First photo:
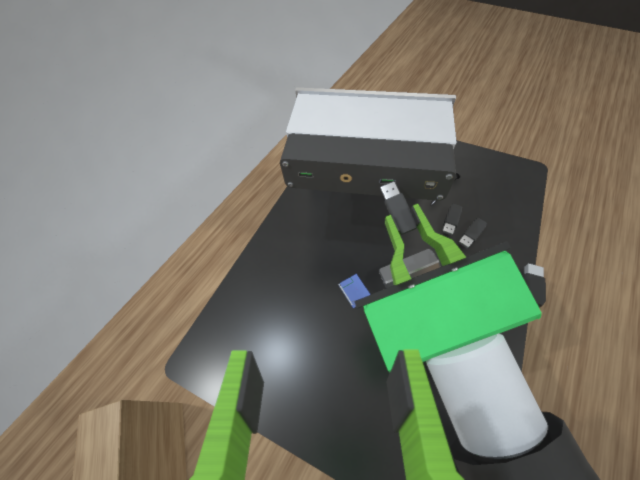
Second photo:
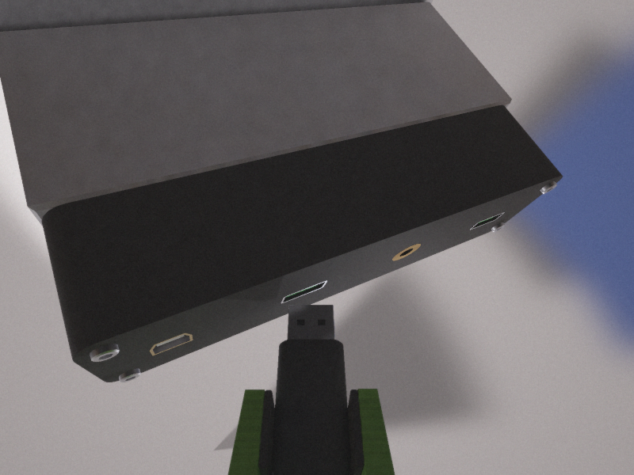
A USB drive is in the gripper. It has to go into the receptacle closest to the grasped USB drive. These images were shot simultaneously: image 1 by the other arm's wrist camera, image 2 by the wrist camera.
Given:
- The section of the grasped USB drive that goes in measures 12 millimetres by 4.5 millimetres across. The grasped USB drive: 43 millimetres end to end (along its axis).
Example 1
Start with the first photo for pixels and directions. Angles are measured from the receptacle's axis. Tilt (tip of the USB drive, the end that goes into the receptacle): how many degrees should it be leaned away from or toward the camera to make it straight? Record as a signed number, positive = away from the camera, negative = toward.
21.4°
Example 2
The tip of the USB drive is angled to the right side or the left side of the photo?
It is angled to the left side.
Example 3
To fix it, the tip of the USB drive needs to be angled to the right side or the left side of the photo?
It needs to be angled to the right side.
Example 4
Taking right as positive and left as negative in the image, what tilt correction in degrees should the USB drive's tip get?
26.4°
